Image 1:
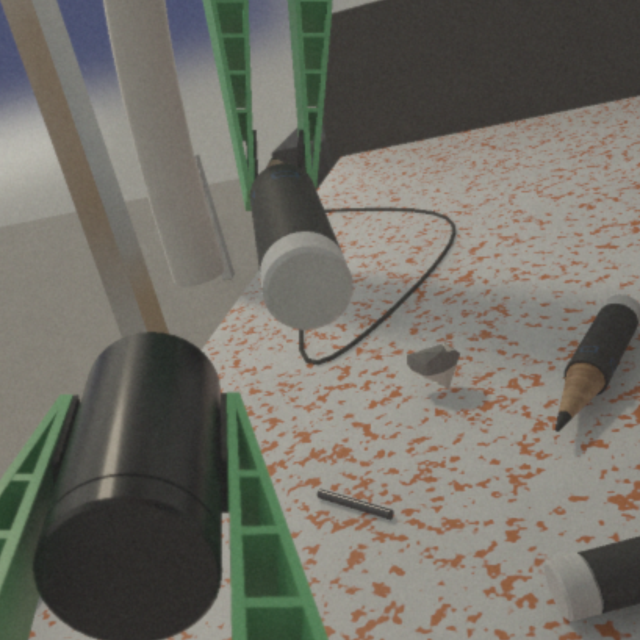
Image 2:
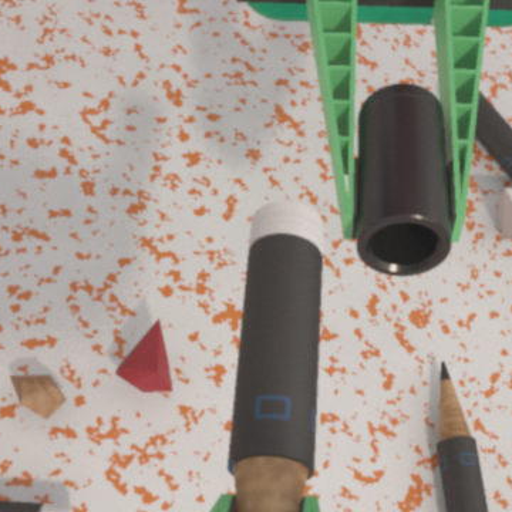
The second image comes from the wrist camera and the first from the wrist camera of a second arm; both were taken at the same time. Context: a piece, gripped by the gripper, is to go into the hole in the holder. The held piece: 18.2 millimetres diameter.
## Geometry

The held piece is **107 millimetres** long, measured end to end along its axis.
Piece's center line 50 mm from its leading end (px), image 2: [275, 402]

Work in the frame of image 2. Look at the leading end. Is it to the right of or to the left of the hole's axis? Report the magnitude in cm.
Left, 3.06 cm
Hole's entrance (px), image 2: [403, 248]
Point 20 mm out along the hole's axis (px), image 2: [405, 308]
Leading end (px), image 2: [287, 223]
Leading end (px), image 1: [308, 290]

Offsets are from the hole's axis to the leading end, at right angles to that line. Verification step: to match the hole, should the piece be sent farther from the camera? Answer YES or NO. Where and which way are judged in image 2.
YES
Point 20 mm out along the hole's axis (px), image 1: [160, 344]
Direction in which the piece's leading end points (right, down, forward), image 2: [0.02, -0.89, 0.45]
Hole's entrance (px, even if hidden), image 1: [154, 390]

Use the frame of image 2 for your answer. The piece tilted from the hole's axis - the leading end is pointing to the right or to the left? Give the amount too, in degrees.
0°
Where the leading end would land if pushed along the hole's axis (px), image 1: [312, 306]
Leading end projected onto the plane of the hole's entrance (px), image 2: [289, 200]
